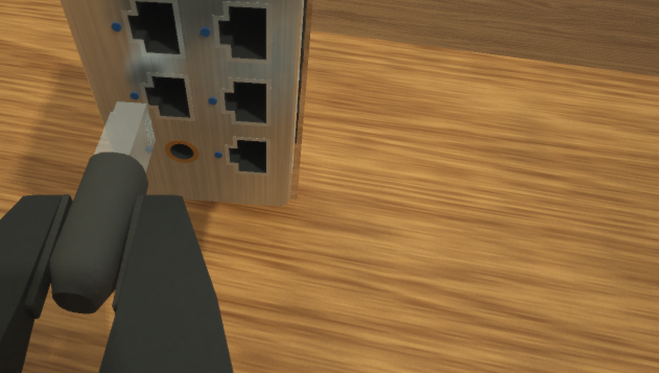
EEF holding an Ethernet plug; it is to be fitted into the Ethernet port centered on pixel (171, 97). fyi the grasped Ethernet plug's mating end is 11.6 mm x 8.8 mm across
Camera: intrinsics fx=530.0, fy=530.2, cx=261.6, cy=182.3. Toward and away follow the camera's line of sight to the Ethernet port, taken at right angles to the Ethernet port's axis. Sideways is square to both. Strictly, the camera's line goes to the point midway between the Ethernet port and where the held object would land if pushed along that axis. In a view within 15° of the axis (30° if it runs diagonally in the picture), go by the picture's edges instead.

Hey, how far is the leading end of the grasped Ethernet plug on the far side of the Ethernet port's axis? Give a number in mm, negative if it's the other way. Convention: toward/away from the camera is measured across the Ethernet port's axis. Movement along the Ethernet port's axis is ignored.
3.9
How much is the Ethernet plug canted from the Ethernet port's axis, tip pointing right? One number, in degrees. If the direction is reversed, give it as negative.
0.0
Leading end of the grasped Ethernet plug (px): (137, 120)
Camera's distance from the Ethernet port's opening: 12.5 cm
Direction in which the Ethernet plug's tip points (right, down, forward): [0.10, -0.79, 0.61]
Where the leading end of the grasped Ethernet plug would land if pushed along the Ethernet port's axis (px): (144, 100)
